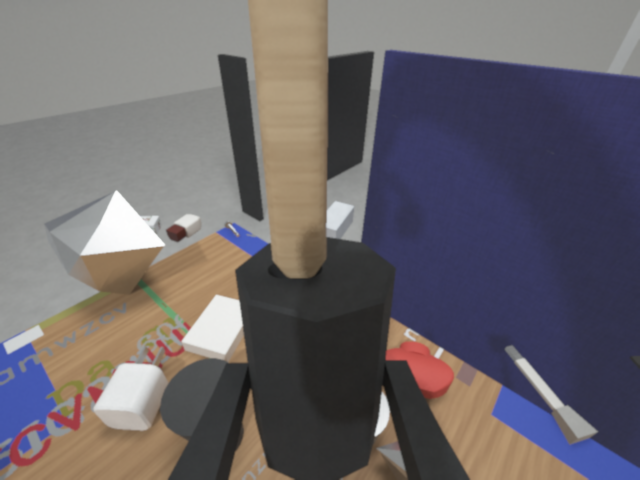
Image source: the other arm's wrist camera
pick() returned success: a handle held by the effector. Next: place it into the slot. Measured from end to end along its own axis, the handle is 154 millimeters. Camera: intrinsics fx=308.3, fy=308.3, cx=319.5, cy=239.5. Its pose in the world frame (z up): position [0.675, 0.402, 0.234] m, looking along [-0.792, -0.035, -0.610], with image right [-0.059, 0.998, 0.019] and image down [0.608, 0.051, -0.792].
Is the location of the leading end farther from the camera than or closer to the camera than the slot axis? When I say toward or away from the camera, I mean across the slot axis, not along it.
Closer

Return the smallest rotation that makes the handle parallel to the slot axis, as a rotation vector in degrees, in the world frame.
[0, -5, 0]

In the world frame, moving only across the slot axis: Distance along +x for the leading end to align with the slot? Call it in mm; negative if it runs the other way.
-4

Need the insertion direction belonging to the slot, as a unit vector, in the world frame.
[0.22, 0.04, -0.97]

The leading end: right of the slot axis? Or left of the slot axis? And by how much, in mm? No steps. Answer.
Right, 1 mm

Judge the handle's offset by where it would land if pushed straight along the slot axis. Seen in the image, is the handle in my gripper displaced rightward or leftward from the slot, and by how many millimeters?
Rightward, 1 mm

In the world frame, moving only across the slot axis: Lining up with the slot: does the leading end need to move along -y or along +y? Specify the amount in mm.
-y, 2 mm

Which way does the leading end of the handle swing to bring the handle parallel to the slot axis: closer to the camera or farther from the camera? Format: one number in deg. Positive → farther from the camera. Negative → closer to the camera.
-4.9

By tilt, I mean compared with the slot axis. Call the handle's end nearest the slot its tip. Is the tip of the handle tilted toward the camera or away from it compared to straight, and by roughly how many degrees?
Away from the camera, 4.9°

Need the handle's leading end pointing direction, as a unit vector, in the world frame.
[0.14, 0.03, -0.99]

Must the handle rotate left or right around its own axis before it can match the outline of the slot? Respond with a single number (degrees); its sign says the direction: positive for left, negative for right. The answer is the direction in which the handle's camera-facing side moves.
0.0
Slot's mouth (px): (295, 268)
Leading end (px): (300, 272)
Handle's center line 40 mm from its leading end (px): (290, 60)
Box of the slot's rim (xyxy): [267, 260, 322, 278]
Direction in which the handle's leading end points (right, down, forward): [0.00, 0.87, 0.49]
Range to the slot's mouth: 7.2 cm
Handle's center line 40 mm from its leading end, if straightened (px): (292, 61)
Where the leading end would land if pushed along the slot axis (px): (300, 277)
